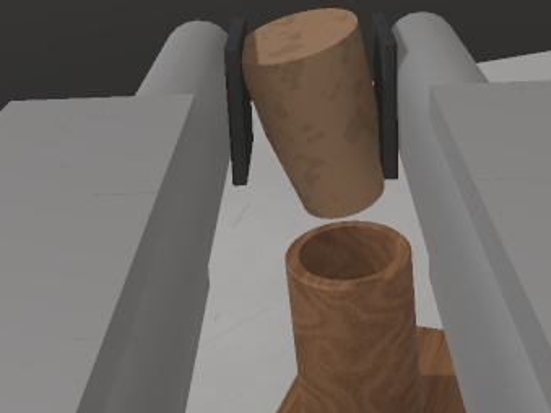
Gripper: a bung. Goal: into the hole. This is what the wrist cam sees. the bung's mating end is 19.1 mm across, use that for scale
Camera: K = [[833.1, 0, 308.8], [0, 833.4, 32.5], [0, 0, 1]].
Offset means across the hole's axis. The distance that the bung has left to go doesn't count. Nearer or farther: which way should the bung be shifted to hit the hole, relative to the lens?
Farther

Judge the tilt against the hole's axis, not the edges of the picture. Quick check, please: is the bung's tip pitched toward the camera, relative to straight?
No

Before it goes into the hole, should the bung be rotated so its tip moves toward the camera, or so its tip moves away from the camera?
It should be rotated so its tip moves toward the camera.

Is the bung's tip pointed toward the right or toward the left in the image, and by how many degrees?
Toward the right, 10.2°

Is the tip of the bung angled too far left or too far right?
Too far right
